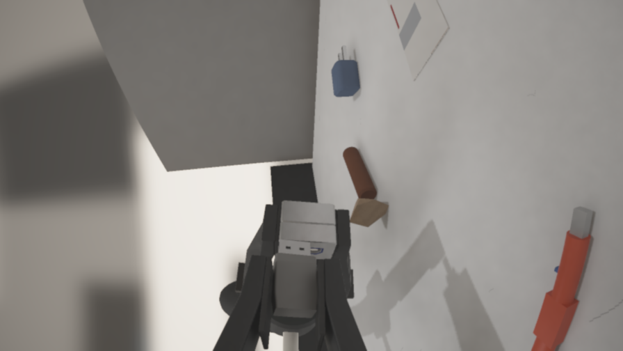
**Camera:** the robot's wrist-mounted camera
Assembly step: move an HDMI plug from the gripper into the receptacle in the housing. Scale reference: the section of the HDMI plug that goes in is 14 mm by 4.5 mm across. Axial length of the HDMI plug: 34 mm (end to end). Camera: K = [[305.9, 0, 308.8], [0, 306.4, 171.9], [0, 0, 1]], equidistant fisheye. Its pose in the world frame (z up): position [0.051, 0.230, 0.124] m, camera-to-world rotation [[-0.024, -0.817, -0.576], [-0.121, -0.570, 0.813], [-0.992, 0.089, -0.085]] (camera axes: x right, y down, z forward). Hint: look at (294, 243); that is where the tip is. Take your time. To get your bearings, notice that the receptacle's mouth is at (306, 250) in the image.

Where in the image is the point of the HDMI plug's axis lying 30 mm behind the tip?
(294, 303)
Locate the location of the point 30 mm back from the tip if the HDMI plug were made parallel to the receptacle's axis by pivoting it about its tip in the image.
(291, 305)
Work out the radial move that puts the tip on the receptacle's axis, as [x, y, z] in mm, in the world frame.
[-10.9, 1.6, -5.5]
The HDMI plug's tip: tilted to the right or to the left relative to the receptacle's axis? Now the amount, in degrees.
left, 2°
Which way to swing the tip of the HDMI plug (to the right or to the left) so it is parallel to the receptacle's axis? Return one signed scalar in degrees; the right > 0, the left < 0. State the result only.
2
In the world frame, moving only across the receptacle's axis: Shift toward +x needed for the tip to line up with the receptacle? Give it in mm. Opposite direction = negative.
-10.9
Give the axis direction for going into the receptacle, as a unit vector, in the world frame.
[0.21, 0.97, -0.13]
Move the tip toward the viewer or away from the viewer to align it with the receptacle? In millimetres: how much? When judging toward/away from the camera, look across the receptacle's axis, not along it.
away, 10.8 mm
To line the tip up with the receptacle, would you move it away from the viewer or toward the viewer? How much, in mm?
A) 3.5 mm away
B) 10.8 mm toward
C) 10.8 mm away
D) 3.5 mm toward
C
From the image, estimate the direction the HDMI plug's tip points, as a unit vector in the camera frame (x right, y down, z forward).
[-0.03, -0.68, 0.73]
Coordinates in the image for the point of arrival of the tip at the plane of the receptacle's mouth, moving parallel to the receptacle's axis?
(294, 239)
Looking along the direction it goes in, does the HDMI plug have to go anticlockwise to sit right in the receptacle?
Yes
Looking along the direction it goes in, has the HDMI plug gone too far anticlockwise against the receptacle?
No
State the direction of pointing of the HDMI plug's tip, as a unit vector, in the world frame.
[0.14, 0.99, -0.09]
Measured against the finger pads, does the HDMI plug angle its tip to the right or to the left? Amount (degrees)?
left, 3°
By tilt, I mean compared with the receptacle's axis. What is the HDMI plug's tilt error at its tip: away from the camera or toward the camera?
The tip is off by 4° away from the camera.
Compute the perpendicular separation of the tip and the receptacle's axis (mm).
12.3 mm
